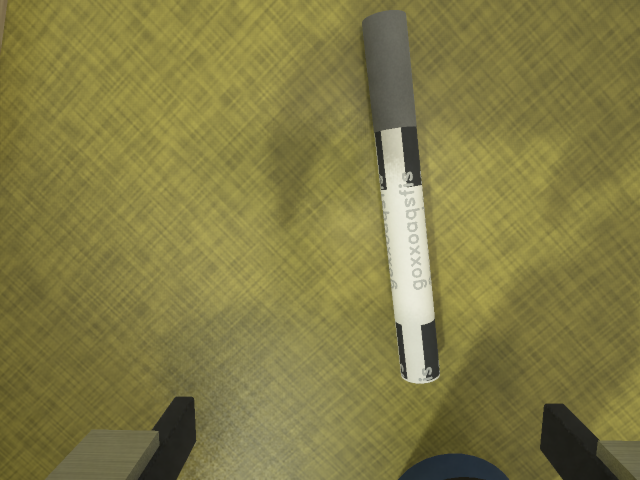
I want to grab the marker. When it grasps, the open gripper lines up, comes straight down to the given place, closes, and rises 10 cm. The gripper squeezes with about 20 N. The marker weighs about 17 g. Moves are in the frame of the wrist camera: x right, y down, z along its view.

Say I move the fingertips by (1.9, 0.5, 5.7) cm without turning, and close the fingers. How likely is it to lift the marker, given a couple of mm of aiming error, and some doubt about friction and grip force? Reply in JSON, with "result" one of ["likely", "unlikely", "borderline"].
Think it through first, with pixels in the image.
Open fingertips: (279, 372) and (513, 376)
Their height above the table: 0.5 cm
Way in: clear.
The fingers overlap it by 1.1 cm from their tips.
Width at the pads: 1.5 cm
Once gripped, the pads press on it head-on.
Weight: about 17 g
Center of mass: (403, 206), 6.9 cm horizontally from the middle of where it's gripped
The pads can hold that.
Answer: {"result": "likely"}

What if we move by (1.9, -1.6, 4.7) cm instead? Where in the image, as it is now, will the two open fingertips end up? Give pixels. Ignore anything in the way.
(277, 329) and (525, 333)

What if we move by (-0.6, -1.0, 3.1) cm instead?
(204, 354) and (477, 358)

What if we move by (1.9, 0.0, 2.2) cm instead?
(270, 389) and (560, 395)

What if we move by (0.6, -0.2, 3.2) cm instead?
(238, 375) and (510, 380)

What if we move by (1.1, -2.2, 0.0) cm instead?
(233, 342) and (576, 347)

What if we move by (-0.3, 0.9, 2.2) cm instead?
(208, 415) and (497, 421)
